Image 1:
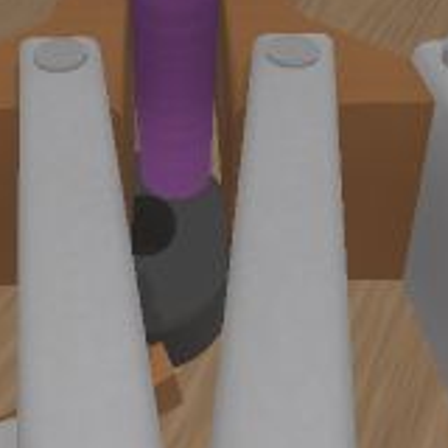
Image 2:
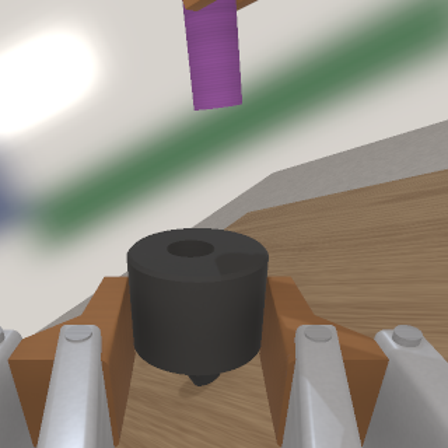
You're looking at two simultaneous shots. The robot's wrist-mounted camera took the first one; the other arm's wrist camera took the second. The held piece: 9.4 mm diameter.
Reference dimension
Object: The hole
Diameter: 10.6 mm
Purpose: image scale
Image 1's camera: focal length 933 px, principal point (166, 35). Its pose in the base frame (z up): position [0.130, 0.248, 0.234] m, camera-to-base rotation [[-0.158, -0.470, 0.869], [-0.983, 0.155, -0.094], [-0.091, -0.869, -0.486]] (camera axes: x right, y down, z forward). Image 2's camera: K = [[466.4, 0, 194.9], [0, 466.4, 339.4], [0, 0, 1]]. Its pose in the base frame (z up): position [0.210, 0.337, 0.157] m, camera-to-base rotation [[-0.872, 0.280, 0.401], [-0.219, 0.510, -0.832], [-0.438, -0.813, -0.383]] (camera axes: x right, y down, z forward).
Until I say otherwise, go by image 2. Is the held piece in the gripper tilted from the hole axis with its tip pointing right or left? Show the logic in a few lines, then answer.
Tip at (218, 107)
10 mm back along its center line: (213, 46)
If it were straight, that would be at (219, 46)
The difference has a component of 6.4 px left
At about 5.45 px/mm, that's 6.4 / 5.45 = 1.2 mm
Its tail end leans asin(1.2 / 10) = 7° that way, so its tip points right
Final answer: right
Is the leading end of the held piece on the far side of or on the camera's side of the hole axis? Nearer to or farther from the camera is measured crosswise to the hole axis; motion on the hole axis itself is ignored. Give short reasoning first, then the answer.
Image 2: tip at (218, 107), hole at (190, 248)
Image 1: tip at (175, 169), hole at (143, 225)
Let g be the gap along the axis, d the offset away from image 2's camera, and s the offset to the right in image 2
s ≈ 5.4 mm
In image 2 it looks 26.9 mm out along the axis: 0.94 g + 0.35 d - 0.01 s = 26.9
In image 1 it looks 4.8 mm across the axis (right is positive): 0.96 d + 0.3 s = 4.8
Solving: g = 27.4 mm, d = 3.3 mm
Final answer: far side
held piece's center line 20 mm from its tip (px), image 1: (175, 73)
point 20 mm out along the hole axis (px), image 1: (139, 169)
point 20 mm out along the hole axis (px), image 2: (190, 151)
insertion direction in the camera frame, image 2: [0.00, 0.85, 0.52]
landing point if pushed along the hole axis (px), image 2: (215, 243)
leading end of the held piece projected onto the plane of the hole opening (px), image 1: (175, 247)
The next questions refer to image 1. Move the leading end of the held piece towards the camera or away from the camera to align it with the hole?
away
